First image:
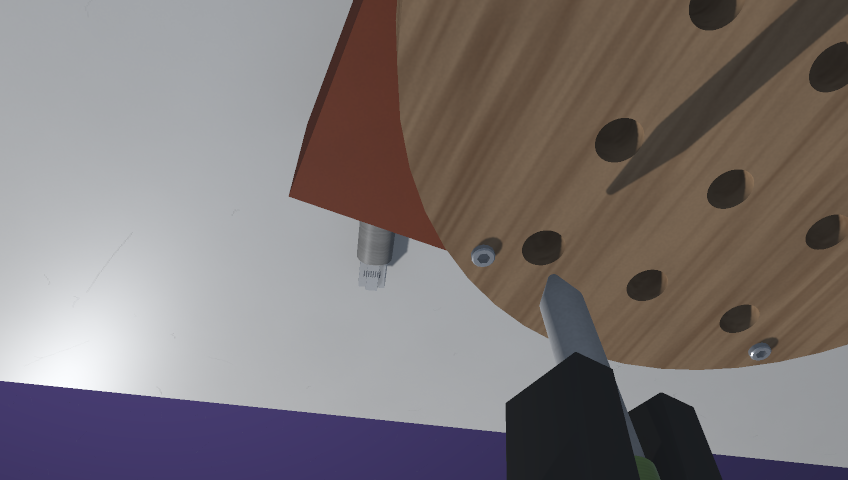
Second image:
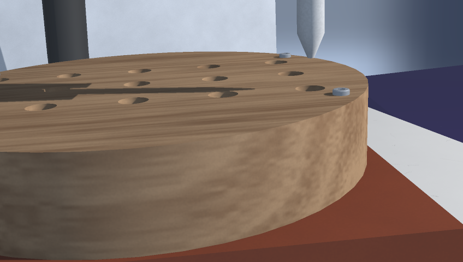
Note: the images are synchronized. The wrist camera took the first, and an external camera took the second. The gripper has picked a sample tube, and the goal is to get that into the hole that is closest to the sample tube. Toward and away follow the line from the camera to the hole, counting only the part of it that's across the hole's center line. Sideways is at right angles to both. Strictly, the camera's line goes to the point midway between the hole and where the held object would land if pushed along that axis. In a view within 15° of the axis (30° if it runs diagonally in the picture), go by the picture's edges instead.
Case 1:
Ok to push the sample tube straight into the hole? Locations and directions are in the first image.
Yes. It's lined up and straight, so push it straight in.

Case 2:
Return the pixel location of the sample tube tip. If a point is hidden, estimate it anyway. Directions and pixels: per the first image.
(553, 278)

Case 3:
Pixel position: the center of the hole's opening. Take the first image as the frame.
(543, 248)

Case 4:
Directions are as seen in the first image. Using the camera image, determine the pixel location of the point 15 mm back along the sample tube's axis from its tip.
(567, 319)

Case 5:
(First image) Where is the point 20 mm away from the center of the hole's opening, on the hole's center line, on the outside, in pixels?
(561, 297)

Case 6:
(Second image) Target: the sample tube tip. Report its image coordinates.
(310, 57)

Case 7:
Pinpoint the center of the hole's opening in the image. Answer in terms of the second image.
(310, 88)

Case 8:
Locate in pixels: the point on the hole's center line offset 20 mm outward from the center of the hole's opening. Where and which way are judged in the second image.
(309, 37)

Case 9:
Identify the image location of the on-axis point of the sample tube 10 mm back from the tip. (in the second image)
(310, 31)

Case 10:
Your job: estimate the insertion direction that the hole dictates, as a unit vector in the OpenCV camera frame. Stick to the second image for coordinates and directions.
[0.05, 0.96, 0.27]

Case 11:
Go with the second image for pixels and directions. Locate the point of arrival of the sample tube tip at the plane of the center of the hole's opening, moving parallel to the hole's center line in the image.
(311, 88)

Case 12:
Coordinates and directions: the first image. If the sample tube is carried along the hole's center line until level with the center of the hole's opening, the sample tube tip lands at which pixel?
(543, 249)
